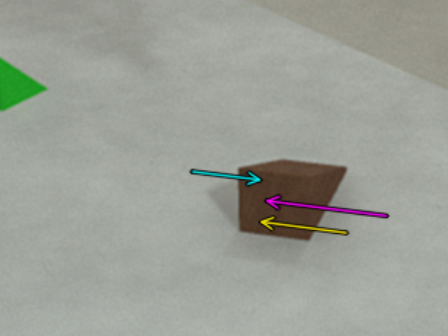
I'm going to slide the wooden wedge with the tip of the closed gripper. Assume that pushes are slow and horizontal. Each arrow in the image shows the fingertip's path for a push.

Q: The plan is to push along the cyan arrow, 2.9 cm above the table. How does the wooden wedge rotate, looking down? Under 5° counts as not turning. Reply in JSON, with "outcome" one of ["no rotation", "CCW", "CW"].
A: {"outcome": "CCW"}
